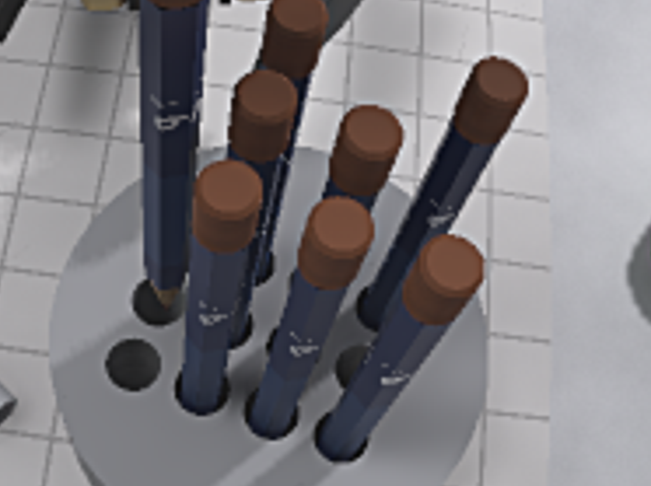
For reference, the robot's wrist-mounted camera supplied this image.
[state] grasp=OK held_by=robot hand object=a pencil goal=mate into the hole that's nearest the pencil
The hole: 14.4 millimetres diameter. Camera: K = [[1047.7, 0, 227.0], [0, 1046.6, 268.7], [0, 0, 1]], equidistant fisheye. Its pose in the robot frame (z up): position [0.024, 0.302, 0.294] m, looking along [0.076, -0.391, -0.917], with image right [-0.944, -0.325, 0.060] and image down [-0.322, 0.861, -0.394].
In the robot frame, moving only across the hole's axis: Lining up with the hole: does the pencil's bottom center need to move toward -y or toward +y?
-y

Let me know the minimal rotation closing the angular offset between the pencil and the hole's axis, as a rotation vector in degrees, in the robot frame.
[0, 0, 0]

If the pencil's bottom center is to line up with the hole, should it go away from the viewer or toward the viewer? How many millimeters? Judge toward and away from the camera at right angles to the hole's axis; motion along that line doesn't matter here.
Away, 2.9 mm

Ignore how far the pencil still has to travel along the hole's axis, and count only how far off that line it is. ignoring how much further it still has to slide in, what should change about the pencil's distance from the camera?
make it farther

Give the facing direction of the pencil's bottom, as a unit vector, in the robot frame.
[0.00, 0.00, -1.00]
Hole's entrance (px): (158, 301)
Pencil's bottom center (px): (166, 308)
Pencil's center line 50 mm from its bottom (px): (168, 224)
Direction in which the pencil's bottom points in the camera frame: [-0.06, 0.39, 0.92]

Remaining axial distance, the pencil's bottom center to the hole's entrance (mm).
Can't tell exactly from this far: roughly 0 to 19 mm. A closer look would settle it.
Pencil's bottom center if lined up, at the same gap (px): (158, 297)
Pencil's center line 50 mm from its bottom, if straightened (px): (168, 224)
